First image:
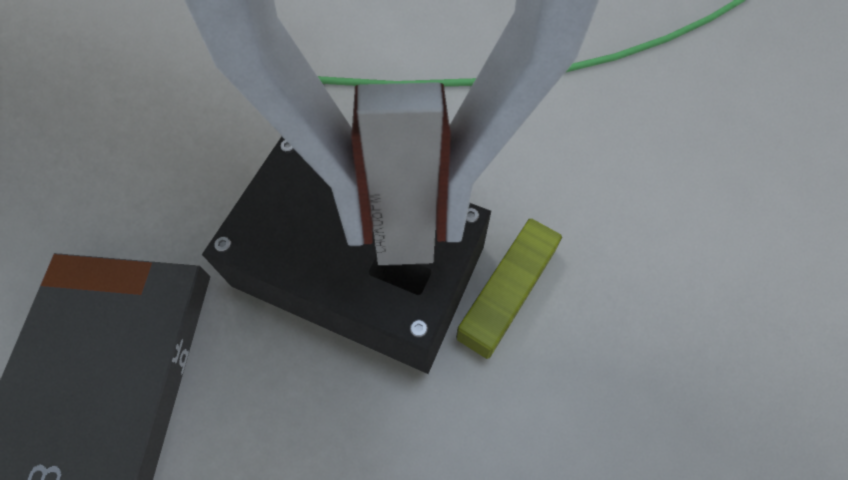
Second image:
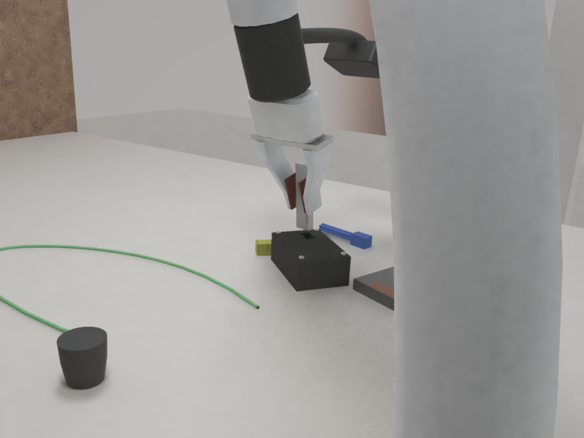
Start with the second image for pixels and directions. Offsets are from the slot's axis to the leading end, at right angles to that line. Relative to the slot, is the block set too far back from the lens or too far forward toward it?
Too far forward toward the lens, 0.7 mm.
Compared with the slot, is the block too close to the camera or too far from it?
Too close
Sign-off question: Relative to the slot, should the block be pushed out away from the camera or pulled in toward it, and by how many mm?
Out away from the camera, 0.7 mm
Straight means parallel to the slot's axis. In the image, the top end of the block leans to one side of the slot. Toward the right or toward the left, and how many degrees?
Toward the left, 3°
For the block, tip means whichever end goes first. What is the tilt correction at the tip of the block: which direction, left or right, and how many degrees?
Left, 3°
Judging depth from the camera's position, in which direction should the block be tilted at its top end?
Away from the camera's position
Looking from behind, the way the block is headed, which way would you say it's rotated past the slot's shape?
Counterclockwise.
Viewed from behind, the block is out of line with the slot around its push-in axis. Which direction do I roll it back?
Clockwise
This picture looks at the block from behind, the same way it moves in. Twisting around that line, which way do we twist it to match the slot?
Clockwise.
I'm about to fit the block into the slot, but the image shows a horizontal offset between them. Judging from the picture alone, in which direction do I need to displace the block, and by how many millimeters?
Right, 3.5 mm.
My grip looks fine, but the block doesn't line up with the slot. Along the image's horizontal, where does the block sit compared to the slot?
To the left of it.
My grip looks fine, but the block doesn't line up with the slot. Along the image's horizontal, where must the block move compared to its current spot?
To the right of it.
